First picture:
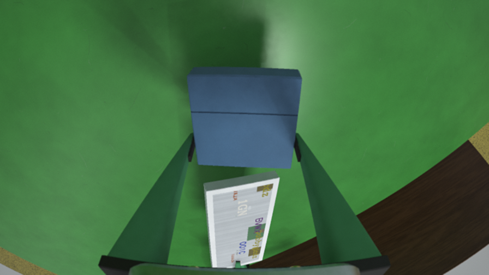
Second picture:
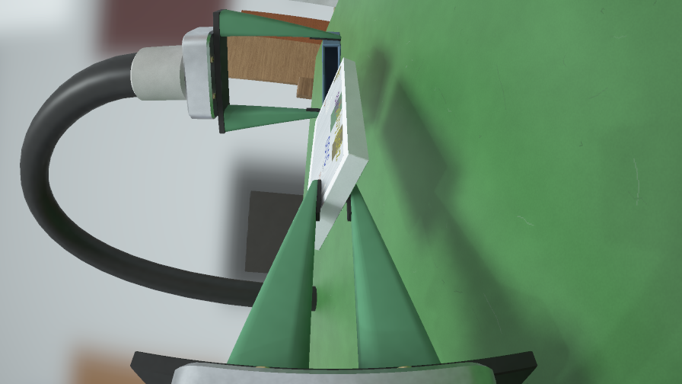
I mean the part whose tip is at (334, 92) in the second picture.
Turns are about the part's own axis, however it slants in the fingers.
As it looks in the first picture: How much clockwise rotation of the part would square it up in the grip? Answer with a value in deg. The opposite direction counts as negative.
+22

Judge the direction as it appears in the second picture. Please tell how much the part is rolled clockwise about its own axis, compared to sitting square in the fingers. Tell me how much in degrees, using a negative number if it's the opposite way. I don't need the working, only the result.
+22

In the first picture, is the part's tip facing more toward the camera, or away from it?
toward

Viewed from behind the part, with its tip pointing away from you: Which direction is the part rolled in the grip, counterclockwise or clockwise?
clockwise

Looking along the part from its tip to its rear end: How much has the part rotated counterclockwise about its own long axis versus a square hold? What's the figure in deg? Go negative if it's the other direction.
+22
